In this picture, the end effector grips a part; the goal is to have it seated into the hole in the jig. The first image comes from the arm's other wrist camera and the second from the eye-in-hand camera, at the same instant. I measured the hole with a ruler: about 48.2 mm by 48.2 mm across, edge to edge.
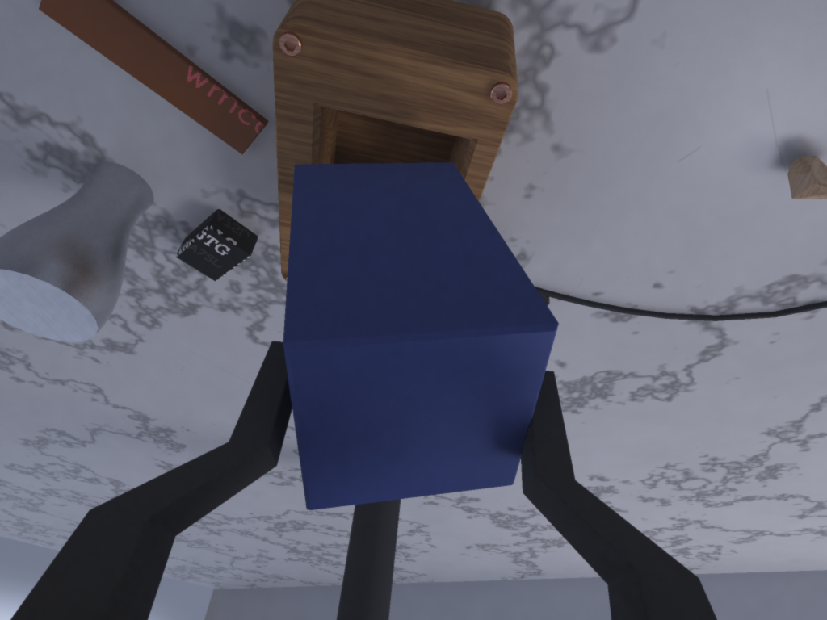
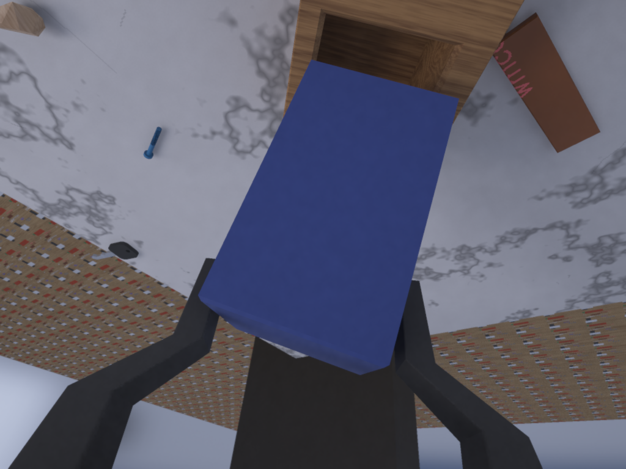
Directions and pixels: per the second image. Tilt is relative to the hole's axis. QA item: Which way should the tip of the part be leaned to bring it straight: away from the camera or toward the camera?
The tip should be leaned 13° away from the camera.
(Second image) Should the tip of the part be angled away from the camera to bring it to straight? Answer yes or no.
yes
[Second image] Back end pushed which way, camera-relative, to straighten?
Toward the camera.
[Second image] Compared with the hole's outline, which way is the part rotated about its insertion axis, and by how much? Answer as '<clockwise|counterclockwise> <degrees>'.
counterclockwise 7
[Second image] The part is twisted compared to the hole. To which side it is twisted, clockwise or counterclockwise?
Counterclockwise
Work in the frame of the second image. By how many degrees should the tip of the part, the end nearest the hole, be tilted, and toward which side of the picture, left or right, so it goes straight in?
16° to the left
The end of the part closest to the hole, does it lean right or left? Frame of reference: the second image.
It leans right.
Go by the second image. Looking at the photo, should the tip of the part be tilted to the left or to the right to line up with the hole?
To the left.
